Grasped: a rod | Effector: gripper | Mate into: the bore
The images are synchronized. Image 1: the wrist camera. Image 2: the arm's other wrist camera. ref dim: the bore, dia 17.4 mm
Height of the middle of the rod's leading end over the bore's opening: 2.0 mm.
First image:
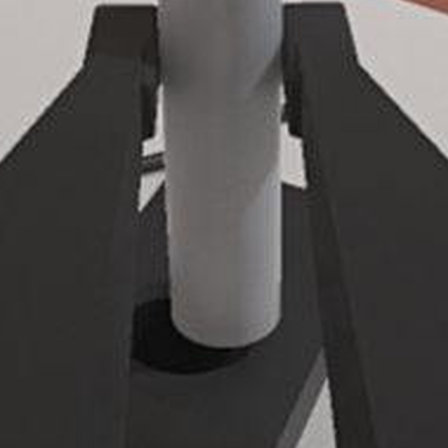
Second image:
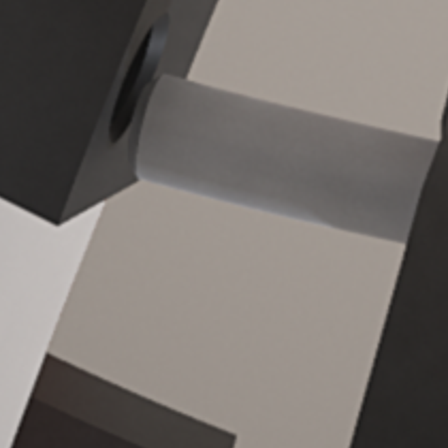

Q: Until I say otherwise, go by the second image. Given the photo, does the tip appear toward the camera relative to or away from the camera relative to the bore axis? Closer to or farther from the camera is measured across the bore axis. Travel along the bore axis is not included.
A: Away
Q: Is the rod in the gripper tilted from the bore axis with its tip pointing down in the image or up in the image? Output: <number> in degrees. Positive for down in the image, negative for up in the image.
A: +9
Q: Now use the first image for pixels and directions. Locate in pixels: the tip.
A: (226, 321)
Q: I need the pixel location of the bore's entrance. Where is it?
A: (179, 326)
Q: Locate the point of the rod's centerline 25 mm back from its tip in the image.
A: (223, 194)
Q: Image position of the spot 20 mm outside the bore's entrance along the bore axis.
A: (194, 233)
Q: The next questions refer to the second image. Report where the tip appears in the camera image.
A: (139, 123)
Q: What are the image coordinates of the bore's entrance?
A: (139, 78)
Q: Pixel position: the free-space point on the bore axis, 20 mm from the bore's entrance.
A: (264, 133)
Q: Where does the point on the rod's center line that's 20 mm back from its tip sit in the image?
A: (269, 157)
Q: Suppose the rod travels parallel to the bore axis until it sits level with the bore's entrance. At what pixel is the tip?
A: (127, 117)
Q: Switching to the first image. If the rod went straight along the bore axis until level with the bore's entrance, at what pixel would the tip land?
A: (224, 330)
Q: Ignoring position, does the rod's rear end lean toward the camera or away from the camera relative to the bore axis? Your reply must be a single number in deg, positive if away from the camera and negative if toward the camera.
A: +2
